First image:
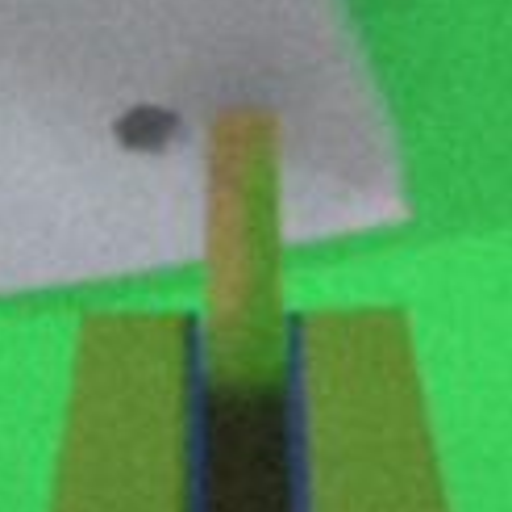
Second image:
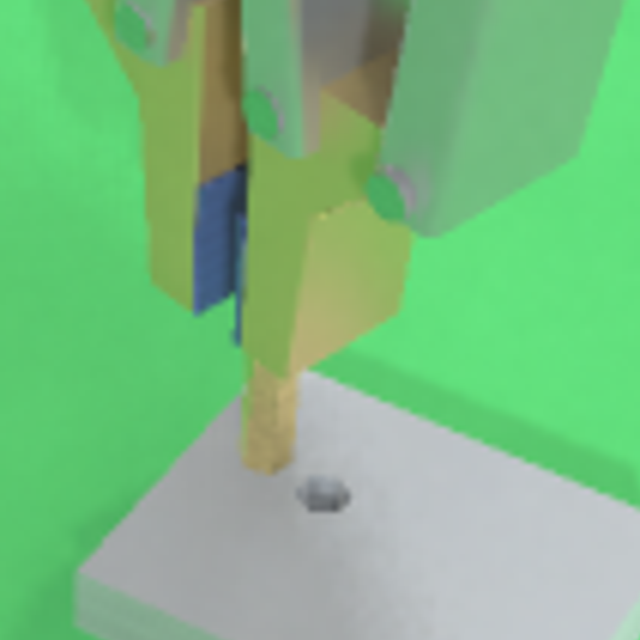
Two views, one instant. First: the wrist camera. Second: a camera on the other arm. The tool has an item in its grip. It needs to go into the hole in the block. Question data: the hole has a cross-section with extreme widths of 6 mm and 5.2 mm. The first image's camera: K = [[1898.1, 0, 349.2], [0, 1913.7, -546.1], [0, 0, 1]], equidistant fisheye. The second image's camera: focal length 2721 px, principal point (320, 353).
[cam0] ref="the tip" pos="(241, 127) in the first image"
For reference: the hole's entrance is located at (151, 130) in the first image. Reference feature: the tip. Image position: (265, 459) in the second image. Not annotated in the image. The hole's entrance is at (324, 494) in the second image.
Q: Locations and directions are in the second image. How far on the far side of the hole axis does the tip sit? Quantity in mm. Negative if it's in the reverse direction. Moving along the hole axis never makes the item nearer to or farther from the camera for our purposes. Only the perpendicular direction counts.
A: 2.9
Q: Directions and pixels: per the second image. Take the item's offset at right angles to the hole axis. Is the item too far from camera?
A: Yes
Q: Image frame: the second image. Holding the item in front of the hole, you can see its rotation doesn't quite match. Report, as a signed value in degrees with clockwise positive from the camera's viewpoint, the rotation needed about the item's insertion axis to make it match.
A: -16 degrees
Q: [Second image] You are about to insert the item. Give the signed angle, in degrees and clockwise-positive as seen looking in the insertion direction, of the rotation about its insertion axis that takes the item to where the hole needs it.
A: -16°
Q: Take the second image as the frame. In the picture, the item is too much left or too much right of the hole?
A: Too much left
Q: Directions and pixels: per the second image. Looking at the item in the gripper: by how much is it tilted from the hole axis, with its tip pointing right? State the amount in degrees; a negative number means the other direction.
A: -1
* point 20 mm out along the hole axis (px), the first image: (145, 360)
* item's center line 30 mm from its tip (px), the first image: (246, 501)
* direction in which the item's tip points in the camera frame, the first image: [-0.05, -0.50, 0.87]
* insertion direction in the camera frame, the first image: [-0.06, -0.48, 0.88]
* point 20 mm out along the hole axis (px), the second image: (335, 343)
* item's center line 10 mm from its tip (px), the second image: (271, 384)
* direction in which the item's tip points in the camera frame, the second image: [-0.07, 0.76, 0.65]
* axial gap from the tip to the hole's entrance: 1.7 mm
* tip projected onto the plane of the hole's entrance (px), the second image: (264, 471)
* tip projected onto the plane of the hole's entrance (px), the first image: (241, 110)
